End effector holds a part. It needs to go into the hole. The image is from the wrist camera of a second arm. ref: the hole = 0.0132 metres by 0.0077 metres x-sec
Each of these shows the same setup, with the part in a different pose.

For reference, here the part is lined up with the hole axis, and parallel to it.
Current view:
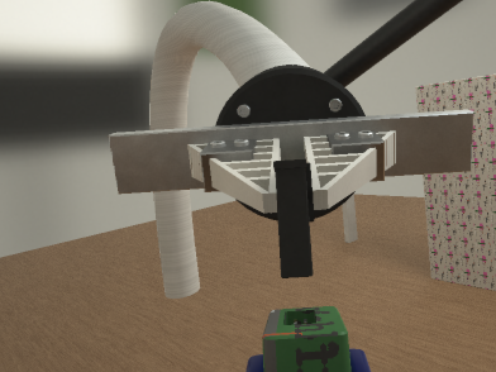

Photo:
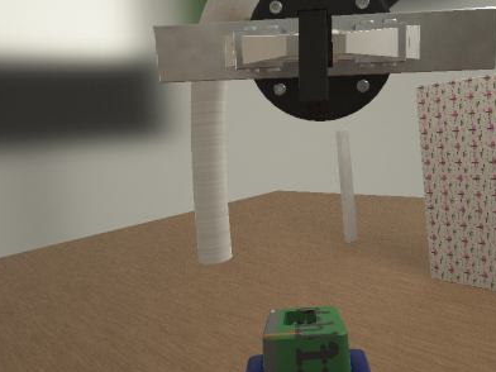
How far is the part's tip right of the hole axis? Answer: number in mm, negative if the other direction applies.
8
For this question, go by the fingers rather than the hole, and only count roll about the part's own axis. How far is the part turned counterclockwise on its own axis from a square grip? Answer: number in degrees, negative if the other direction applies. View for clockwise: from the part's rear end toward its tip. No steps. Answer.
0
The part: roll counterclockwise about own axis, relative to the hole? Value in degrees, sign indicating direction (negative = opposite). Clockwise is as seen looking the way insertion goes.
-5
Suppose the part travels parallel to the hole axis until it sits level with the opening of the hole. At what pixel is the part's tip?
(331, 315)
